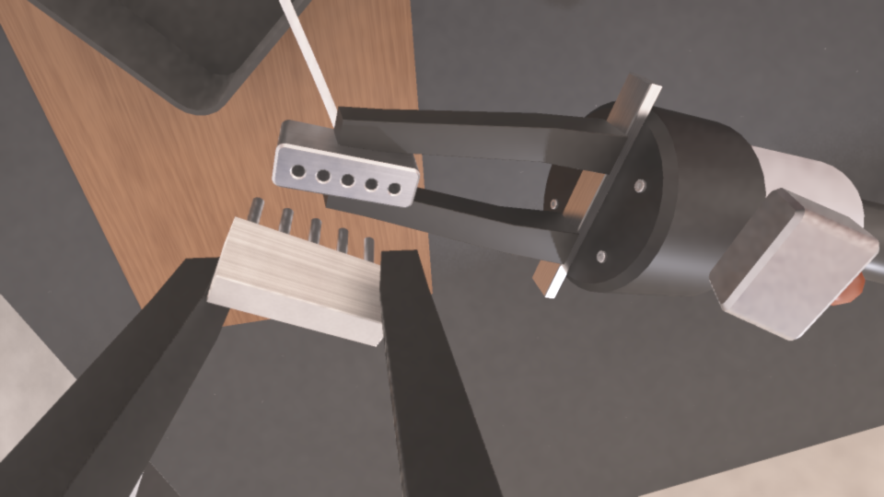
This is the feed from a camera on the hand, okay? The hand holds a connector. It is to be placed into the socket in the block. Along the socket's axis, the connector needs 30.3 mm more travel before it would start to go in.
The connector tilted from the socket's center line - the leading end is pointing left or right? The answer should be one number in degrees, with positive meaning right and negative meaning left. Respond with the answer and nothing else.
4

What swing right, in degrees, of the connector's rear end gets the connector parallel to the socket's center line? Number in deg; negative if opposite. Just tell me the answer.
4

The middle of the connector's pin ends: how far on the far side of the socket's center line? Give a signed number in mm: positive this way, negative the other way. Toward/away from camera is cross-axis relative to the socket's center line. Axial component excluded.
-2.2

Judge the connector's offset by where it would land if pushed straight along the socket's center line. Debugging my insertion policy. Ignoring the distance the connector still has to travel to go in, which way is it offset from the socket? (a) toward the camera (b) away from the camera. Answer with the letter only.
a

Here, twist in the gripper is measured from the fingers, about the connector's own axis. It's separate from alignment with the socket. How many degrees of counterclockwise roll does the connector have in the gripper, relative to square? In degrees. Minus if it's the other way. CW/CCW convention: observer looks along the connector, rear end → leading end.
-29

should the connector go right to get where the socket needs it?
yes

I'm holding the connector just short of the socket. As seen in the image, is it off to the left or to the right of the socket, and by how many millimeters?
To the left, 9.6 mm

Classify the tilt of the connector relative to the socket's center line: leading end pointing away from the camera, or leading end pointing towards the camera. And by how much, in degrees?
Towards, 8°

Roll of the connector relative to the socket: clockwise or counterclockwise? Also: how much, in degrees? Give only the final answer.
Clockwise, 12°

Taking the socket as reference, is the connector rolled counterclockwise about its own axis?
No

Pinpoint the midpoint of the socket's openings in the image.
x=347, y=180

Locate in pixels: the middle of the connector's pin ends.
x=316, y=222

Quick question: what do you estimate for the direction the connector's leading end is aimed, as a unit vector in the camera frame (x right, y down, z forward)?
[-0.09, -0.67, 0.74]

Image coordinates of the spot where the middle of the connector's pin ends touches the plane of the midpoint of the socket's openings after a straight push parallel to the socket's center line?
x=318, y=174

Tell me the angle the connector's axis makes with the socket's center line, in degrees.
9°
